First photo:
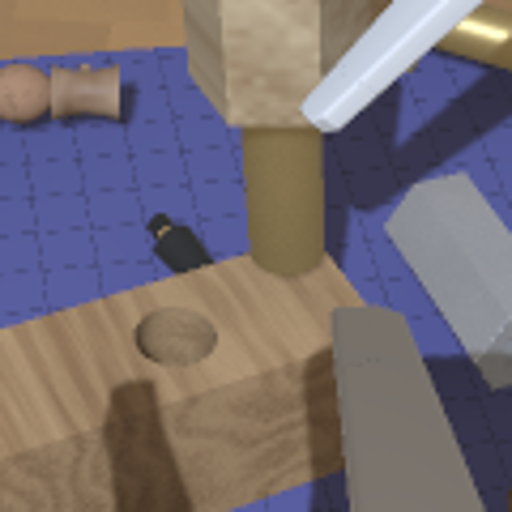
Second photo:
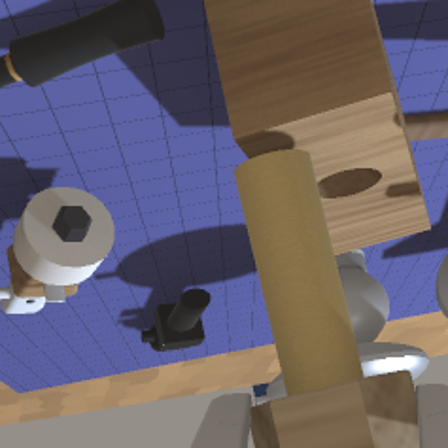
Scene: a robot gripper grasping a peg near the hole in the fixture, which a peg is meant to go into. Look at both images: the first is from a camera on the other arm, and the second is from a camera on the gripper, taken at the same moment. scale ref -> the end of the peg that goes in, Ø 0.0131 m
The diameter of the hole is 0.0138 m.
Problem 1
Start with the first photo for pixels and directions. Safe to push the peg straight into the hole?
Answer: No. Swing the peg's tail end 6° right and 3° away from the camera, pivoting on its tip. Move the peg 17.8 mm left and 20.5 mm towards the camera. Then slide it straight in.
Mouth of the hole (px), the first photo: x=175, y=336
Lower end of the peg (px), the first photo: x=286, y=248
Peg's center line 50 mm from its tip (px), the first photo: x=276, y=21
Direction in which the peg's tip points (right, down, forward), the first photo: [0.10, 0.67, 0.73]
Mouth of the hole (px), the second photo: x=346, y=183
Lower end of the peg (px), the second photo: x=271, y=163
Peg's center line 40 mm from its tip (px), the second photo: x=328, y=396
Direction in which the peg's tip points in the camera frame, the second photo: [-0.23, -0.97, 0.05]
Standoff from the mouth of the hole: 2.7 mm
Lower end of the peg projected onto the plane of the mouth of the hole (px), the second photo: x=268, y=149
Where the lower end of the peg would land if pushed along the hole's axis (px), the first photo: x=285, y=259
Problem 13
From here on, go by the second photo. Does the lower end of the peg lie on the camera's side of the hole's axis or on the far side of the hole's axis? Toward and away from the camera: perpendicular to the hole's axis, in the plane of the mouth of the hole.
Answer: Camera's side
